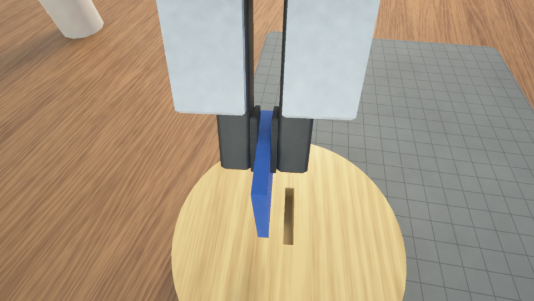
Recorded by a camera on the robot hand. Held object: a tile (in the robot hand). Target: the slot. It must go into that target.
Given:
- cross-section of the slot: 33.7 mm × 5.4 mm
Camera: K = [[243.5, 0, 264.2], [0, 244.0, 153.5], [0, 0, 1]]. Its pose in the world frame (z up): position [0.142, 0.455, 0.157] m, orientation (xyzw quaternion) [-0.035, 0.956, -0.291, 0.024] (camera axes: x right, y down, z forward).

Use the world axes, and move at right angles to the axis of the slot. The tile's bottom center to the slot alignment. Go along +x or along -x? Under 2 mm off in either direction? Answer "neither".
-x
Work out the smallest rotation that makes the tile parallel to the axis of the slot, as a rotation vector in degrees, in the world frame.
[0, 0, 0]
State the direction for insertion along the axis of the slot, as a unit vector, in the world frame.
[0.00, 0.00, -1.00]
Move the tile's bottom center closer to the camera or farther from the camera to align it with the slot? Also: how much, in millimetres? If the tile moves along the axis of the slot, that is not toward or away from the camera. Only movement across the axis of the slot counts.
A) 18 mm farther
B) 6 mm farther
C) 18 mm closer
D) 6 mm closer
B
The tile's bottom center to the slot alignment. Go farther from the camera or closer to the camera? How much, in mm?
6 mm farther
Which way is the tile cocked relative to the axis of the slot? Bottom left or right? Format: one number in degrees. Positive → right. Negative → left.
0
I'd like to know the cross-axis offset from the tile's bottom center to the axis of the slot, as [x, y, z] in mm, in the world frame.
[-12.2, -5.6, 0.0]
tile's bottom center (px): [266, 201]
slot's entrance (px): [289, 214]
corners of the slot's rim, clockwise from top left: [285, 187], [294, 188], [293, 245], [283, 244]
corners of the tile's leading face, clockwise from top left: [264, 170], [273, 171], [268, 238], [257, 237]
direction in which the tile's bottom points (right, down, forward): [0.03, 0.56, 0.83]
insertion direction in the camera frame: [0.03, 0.56, 0.83]
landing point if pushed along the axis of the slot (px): [267, 222]
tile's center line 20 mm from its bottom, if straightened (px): [265, 181]
